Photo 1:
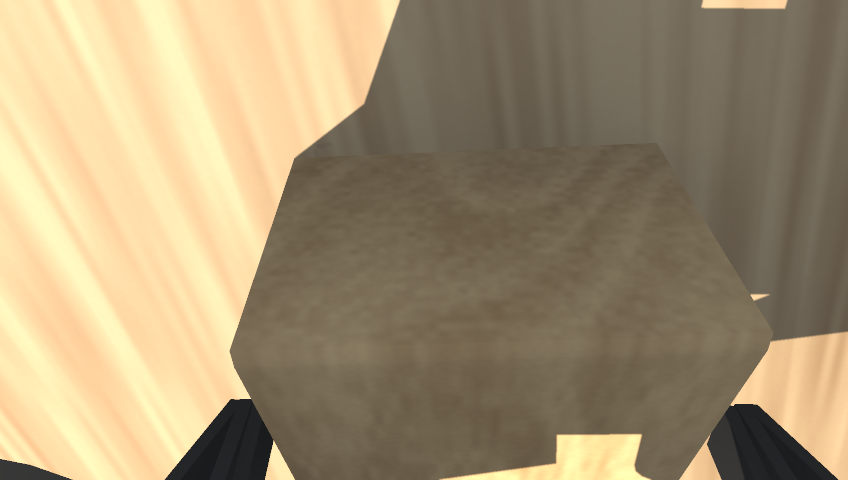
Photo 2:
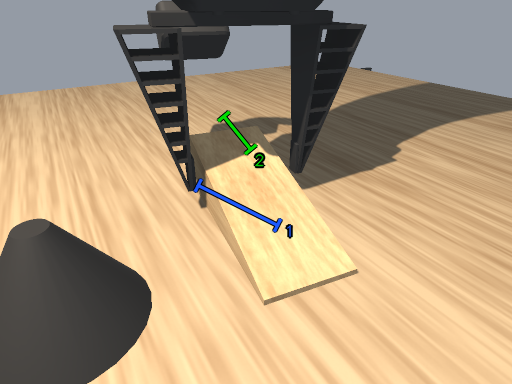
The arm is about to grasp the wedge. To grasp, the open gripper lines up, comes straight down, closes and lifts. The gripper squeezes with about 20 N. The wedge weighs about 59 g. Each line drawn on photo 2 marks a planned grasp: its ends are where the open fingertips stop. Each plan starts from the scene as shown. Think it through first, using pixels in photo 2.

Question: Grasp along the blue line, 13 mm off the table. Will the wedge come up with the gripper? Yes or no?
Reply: Open fingertips: (198, 185) and (277, 225)
Way in: a finger hits the wedge at (198, 156).
Answer: No

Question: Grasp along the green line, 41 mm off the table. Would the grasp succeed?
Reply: Open fingertips: (223, 116) and (250, 149)
Way in: clear.
Between the pads: nothing. They close 6 mm short of it.
Answer: No.
